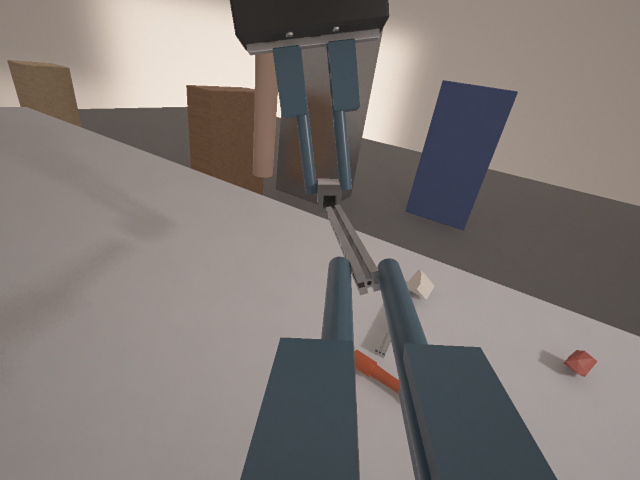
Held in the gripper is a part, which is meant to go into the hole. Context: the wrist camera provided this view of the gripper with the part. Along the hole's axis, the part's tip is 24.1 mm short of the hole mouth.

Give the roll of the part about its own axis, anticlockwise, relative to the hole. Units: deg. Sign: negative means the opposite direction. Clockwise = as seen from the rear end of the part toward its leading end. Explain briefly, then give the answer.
Across its leading end, its midline runs from (327, 213) to (340, 210)
Matched to the hole, that would run from (327, 212) to (340, 212)
So it's rolled about 13° anticlockwise
Final answer: 13

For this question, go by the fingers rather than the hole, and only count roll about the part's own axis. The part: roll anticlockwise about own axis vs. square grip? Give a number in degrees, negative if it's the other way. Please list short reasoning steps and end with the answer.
Across its leading end, its midline runs from (327, 213) to (340, 210)
Square in the fingers, that would run from (327, 212) to (340, 212)
So it's rolled about 13° anticlockwise
Final answer: 13

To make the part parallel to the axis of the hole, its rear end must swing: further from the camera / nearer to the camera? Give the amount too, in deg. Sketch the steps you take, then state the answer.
Leading end at (334, 212)
50 mm back along its center line: (347, 238)
If it were straight, that would be at (338, 237)
The difference has a component of 2.2 px further from the camera
At about 1.6 px/mm, that's 2.2 / 1.6 = 1.4 mm
Its rear end leans asin(1.4 / 50) = 2° that way, so its leading end points nearer to the camera
Final answer: Nearer, 2°

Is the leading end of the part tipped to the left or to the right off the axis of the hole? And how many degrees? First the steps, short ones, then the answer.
Leading end at (334, 212)
50 mm back along its center line: (347, 238)
If it were straight, that would be at (338, 237)
The difference has a component of 8.0 px to the right
At about 1.73 px/mm, that's 8.0 / 1.73 = 4.6 mm
Its rear end leans asin(4.6 / 50) = 5° that way, so its leading end points to the left
Final answer: Left, 5°

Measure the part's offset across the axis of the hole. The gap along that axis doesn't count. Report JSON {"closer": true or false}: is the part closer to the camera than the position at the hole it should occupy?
{"closer": false}

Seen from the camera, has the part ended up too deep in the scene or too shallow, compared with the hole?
Too deep

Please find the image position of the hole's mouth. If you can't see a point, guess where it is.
(329, 201)

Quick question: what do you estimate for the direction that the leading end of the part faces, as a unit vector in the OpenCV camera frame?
[-0.12, -0.39, 0.91]

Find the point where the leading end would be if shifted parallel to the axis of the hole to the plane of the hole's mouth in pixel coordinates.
(332, 203)
